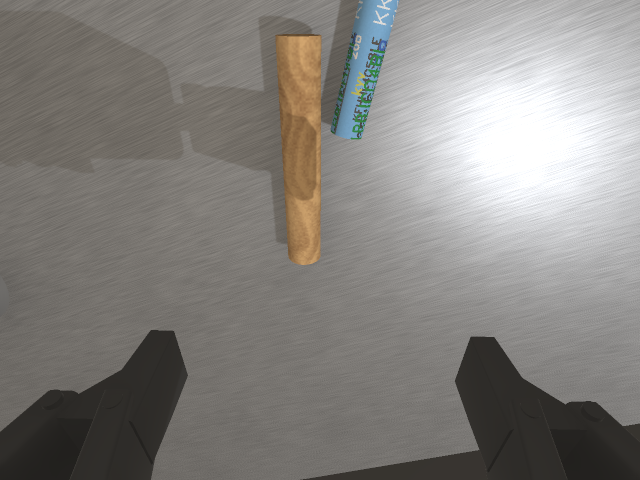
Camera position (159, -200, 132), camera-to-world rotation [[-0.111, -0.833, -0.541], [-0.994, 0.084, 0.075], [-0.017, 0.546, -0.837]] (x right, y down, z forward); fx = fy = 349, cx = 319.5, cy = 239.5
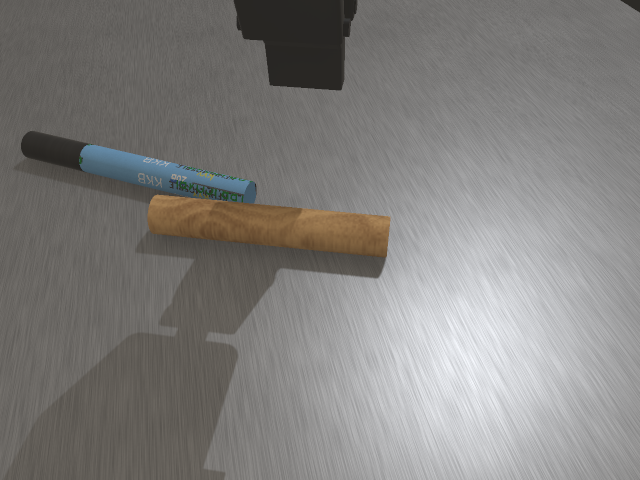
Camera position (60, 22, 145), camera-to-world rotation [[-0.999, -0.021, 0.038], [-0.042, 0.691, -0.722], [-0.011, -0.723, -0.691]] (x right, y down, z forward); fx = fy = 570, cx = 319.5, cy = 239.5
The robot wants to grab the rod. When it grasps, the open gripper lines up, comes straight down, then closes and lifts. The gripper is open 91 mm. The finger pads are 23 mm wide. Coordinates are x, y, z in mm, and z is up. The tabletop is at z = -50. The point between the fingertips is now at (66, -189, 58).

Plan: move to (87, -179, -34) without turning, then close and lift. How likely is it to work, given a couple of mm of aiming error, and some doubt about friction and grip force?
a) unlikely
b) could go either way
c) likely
b
